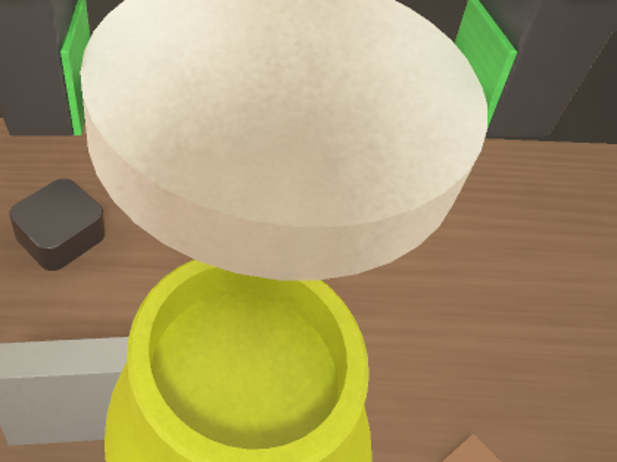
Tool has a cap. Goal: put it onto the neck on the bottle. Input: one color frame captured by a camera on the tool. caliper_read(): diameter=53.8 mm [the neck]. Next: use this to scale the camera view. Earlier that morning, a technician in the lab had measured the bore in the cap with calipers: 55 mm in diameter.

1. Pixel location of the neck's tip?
[247, 344]
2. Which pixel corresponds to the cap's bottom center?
[271, 120]
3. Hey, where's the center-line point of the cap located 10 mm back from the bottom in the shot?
[279, 72]
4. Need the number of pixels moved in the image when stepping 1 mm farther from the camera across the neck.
4.1
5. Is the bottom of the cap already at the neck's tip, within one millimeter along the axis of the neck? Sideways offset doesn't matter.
No
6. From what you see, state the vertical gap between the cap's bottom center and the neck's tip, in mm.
63.1 mm
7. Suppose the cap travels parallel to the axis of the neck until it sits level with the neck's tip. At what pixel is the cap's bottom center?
[245, 333]
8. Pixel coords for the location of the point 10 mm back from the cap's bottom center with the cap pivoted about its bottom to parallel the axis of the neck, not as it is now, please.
[277, 70]
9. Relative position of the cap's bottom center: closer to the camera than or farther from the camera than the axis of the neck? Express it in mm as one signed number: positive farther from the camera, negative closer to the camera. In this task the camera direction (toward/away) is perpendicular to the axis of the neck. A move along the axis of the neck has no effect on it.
2.7
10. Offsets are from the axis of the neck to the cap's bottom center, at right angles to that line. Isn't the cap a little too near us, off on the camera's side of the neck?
No
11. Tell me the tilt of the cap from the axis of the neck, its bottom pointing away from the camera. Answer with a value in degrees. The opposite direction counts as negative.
3
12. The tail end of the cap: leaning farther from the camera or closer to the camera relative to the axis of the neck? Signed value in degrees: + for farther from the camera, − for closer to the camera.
-3
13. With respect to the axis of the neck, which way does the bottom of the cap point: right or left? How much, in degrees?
Left, 2°
